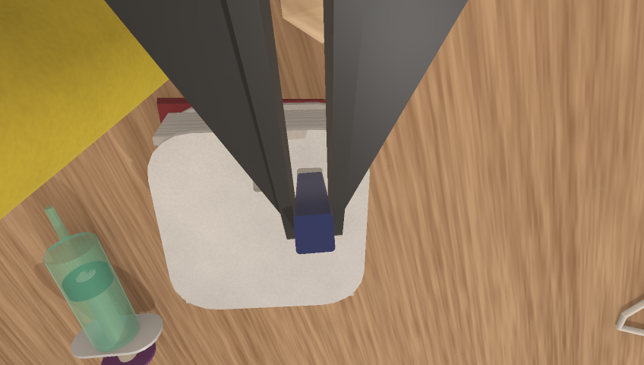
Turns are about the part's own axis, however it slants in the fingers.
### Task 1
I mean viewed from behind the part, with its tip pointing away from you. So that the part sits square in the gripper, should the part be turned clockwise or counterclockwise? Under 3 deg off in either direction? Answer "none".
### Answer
none
